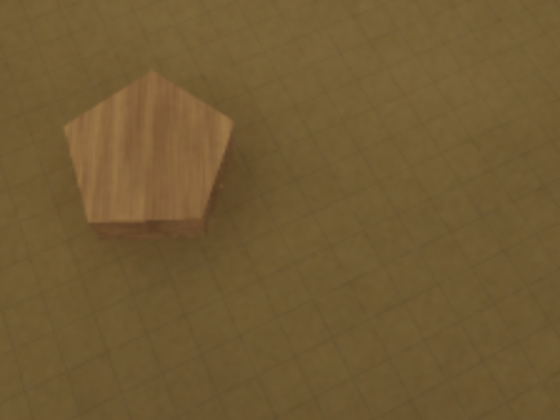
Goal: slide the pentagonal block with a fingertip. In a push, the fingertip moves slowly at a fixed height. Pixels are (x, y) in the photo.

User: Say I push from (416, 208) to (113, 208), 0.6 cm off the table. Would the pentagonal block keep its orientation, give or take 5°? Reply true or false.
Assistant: false
